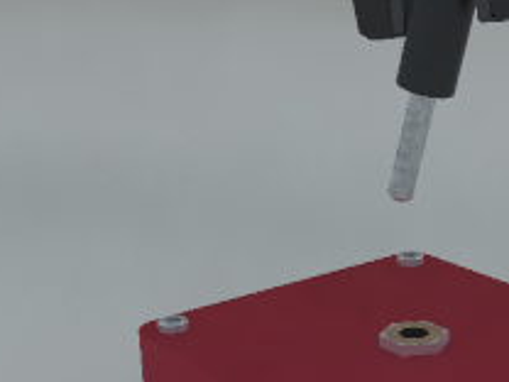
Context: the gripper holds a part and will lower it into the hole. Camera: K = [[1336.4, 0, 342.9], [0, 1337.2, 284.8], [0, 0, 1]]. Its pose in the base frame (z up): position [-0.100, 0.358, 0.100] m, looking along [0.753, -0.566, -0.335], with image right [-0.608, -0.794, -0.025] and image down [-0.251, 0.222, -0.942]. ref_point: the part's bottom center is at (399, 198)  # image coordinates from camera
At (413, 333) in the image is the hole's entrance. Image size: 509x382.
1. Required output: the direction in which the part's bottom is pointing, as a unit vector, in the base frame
[0.23, 0.10, -0.97]

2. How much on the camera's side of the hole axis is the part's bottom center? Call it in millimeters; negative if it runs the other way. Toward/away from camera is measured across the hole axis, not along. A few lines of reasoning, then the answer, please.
Bottom at (399, 198), hole at (413, 333)
Gap along the axis ≈ 21.5 mm
Pushed straight in, it lands at (401, 328)
Its miss has a component of 4.7 px further from the camera
Scale that way ≈ 2.33 px/mm
Offset = 4.7 / 2.33 = 2.0 mm
=> -2.0

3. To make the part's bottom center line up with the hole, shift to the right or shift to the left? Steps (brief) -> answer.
Bottom at (399, 198), hole at (413, 333)
Gap along the axis ≈ 21.5 mm
Pushed straight in, it lands at (401, 328)
Its miss has a component of 12.8 px to the left
Scale that way ≈ 6.34 px/mm
Offset = 12.8 / 6.34 = 2.0 mm
=> right

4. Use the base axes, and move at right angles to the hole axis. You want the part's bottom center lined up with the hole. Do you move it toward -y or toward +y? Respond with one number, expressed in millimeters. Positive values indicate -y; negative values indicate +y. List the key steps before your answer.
Move to the right ≈ 2.0 mm, along [-0.64, -0.77, 0.00]
Move further from the camera ≈ -2.0 mm, along [0.77, -0.64, 0.00]
y: 2.0 × -0.77 + -2.0 × -0.64 = -0.3 mm
=> 0.3

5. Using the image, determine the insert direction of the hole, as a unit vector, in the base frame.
[0.00, 0.00, -1.00]

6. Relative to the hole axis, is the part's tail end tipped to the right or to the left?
right

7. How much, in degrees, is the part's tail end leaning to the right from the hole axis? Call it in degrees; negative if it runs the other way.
13

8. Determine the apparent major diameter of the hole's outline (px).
30 px

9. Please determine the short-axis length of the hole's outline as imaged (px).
11 px

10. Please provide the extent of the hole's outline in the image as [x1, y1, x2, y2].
[398, 327, 429, 338]

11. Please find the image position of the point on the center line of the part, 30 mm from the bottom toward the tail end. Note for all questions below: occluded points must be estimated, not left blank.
(443, 8)

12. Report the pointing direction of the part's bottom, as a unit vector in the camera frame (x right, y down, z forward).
[-0.19, 0.88, 0.44]

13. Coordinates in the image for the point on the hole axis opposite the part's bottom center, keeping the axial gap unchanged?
(412, 201)
